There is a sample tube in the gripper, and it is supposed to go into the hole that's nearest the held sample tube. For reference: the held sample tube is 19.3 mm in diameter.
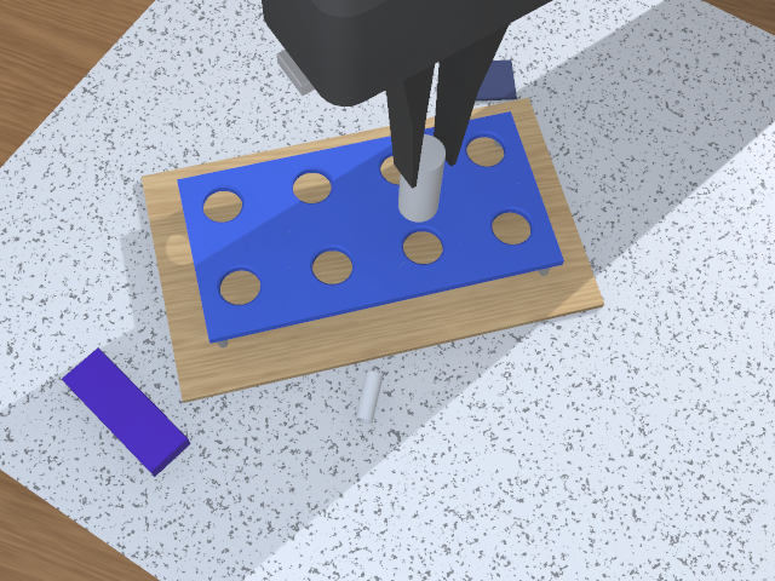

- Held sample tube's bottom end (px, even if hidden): (418, 205)
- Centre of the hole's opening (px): (423, 245)
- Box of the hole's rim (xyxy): [403, 227, 443, 262]
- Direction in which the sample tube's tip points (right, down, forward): [-0.02, 0.41, 0.91]
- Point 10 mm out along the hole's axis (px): (424, 236)
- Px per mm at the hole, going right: 2.0
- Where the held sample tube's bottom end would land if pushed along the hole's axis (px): (414, 234)
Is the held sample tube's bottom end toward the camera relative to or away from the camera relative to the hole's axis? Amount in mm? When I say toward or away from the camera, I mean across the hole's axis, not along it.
Away, 5.5 mm
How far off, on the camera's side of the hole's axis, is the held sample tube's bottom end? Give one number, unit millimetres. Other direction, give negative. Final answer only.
-5.5
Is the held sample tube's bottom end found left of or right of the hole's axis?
Left
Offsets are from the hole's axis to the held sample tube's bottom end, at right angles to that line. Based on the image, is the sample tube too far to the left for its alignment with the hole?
Yes
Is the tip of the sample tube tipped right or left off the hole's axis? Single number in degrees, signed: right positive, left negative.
0
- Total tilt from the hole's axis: 0 degrees
